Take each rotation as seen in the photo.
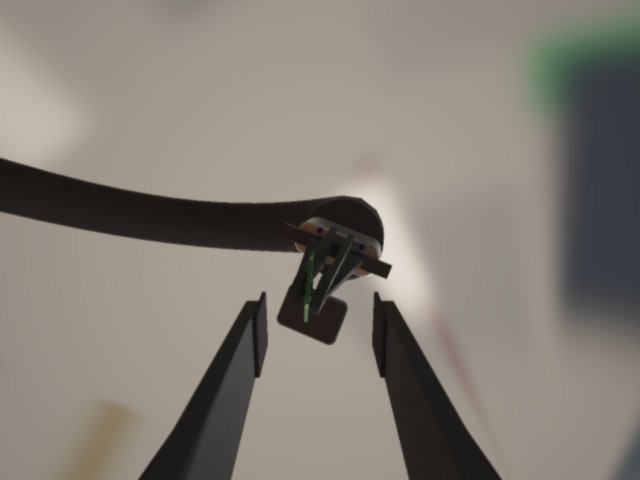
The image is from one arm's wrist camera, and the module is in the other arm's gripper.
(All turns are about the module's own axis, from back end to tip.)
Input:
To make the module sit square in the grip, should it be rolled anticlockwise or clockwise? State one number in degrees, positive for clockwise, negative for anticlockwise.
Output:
17
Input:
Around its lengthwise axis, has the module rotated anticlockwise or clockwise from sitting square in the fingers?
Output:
anticlockwise
